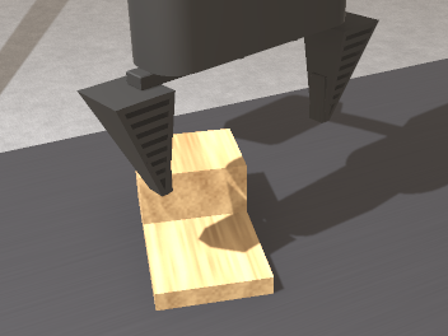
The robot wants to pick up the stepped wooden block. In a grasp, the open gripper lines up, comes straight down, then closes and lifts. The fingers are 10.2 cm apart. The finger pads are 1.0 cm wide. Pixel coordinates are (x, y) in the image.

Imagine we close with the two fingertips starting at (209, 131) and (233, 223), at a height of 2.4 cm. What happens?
It's held firmly, and lifts cleanly.
